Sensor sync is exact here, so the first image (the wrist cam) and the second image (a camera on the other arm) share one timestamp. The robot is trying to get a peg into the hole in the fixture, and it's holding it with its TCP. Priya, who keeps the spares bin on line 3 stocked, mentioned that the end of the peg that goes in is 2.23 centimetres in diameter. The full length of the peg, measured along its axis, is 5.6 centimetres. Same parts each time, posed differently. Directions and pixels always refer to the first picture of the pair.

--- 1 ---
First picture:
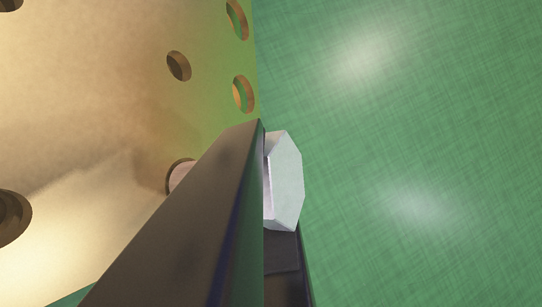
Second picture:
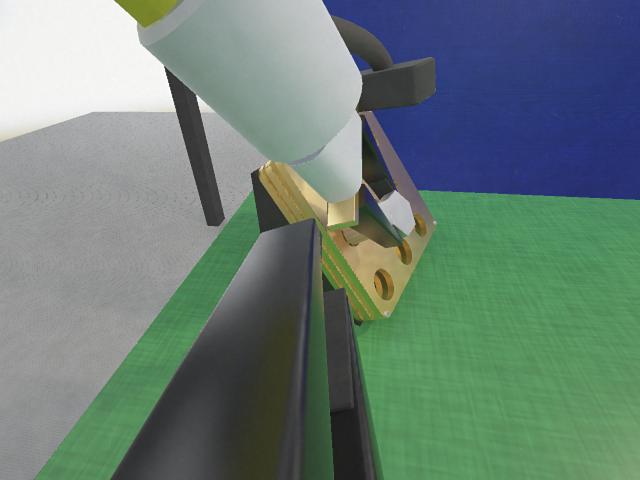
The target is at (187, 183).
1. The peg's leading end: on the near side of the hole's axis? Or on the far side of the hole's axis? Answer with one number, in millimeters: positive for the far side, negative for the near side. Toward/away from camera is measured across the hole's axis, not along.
0.0

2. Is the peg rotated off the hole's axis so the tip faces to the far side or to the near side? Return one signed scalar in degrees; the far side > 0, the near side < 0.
0

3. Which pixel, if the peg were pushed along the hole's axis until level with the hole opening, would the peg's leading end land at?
(187, 183)

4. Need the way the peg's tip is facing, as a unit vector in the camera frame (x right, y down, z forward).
[-0.90, 0.09, 0.43]

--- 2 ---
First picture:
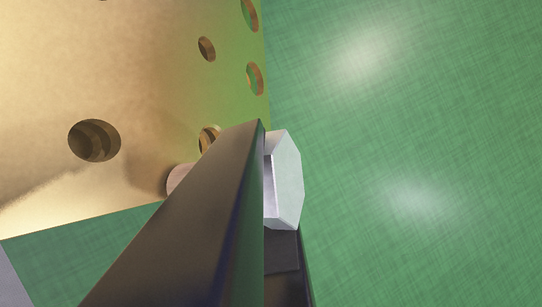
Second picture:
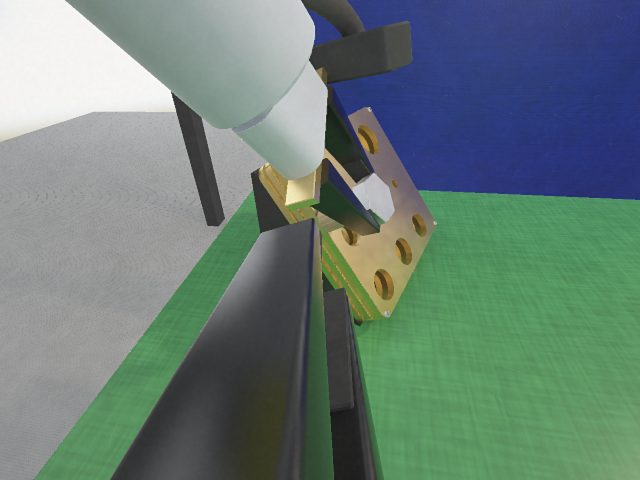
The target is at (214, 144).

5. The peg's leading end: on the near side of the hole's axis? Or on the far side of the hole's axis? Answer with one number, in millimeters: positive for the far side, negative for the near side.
-26.6

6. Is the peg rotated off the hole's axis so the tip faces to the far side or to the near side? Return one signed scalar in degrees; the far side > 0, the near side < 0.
-3

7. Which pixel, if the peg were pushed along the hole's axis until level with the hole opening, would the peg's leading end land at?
(182, 185)

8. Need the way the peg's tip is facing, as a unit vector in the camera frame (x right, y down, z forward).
[-0.91, 0.11, 0.39]

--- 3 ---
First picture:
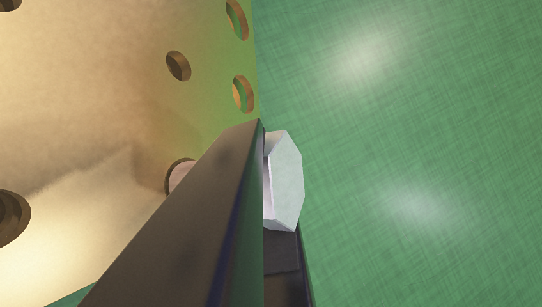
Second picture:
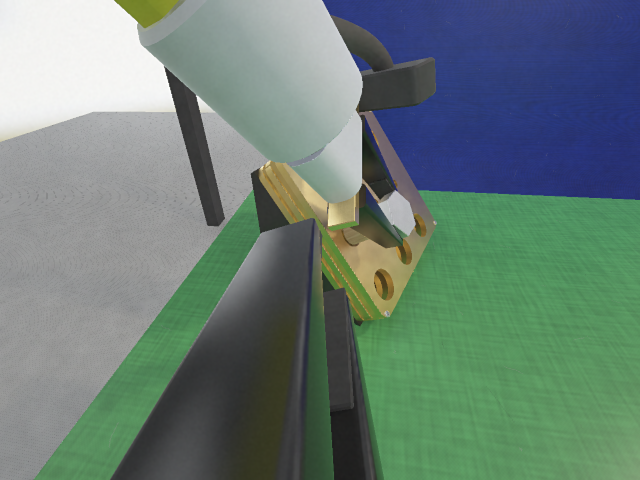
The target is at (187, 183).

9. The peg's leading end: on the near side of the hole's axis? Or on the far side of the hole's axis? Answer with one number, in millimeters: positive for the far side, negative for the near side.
0.0

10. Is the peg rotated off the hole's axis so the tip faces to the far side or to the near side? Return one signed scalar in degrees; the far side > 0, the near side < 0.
0

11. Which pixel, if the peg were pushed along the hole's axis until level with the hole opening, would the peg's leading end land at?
(187, 183)

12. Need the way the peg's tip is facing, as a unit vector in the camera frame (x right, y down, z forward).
[-0.90, 0.09, 0.43]

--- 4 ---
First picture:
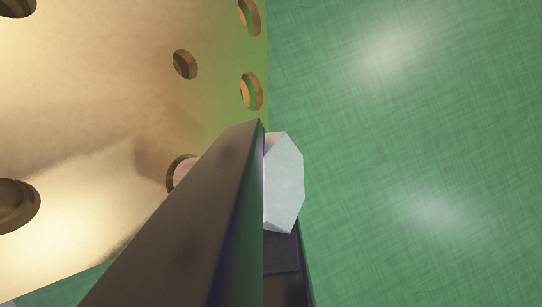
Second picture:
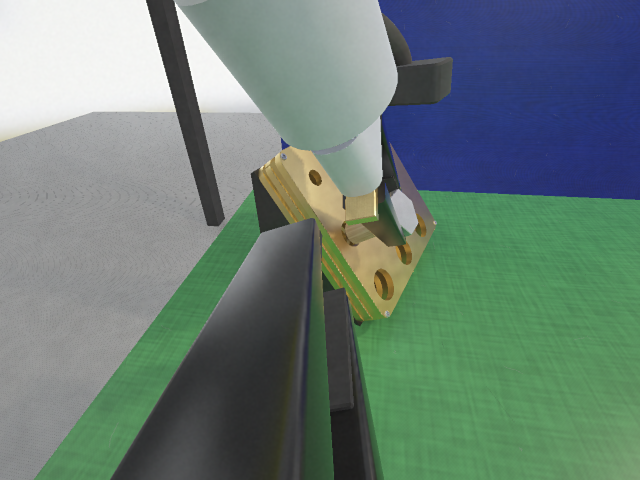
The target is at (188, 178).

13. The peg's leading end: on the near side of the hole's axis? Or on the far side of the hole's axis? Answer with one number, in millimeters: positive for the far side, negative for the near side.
0.0

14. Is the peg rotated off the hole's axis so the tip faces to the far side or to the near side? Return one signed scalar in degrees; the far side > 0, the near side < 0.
0

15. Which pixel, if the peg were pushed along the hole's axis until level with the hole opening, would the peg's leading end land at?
(188, 178)

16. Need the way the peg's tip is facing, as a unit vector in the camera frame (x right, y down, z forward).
[-0.86, 0.04, 0.50]

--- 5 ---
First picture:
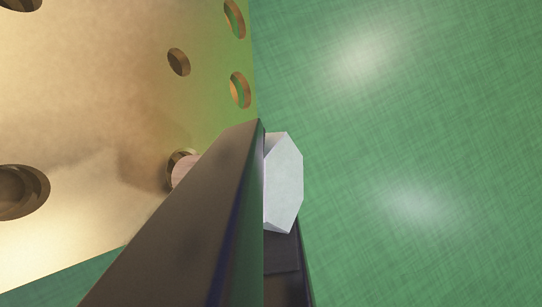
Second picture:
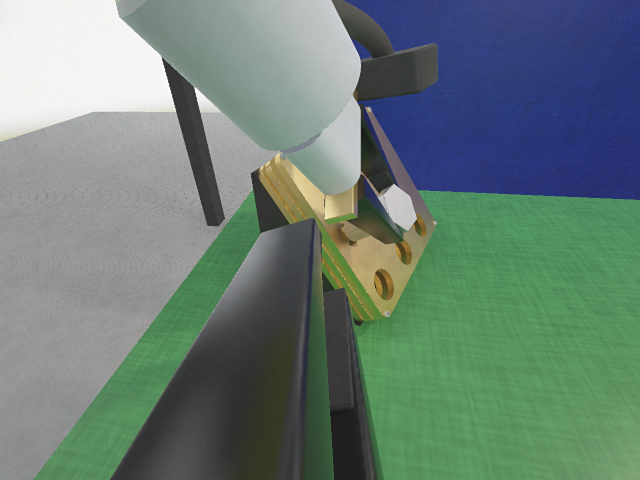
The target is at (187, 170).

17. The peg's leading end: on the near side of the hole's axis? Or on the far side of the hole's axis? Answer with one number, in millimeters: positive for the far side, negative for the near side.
-3.1

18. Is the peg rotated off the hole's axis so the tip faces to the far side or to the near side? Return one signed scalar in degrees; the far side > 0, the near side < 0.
3

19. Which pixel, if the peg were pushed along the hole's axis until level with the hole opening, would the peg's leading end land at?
(182, 176)

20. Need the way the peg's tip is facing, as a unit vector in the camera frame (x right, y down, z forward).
[-0.87, 0.02, 0.49]
